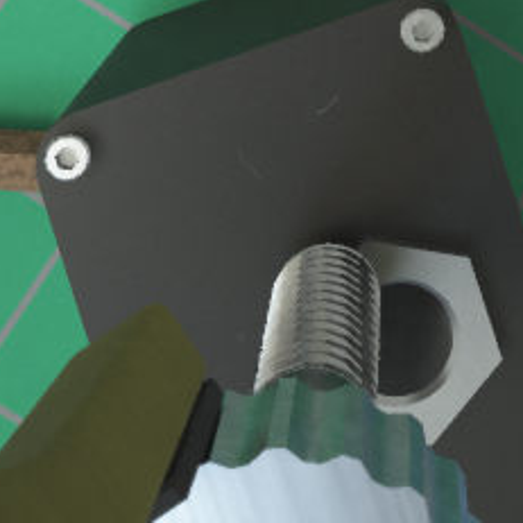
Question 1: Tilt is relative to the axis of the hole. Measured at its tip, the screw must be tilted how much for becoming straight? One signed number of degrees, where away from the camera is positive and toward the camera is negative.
+2°
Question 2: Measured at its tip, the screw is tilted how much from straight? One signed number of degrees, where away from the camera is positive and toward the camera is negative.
-2°
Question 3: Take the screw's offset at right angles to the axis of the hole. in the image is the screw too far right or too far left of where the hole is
too far left
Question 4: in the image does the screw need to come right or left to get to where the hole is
right
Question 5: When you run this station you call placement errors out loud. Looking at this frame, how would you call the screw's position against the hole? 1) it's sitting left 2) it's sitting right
1
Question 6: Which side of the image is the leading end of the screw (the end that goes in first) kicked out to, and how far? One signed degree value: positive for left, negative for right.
-3°
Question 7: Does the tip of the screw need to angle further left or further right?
Further left
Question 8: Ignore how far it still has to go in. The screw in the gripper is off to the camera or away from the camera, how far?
To the camera, 8.3 mm.
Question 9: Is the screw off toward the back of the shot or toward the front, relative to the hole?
Toward the front
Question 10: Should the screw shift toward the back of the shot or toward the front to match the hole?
Toward the back
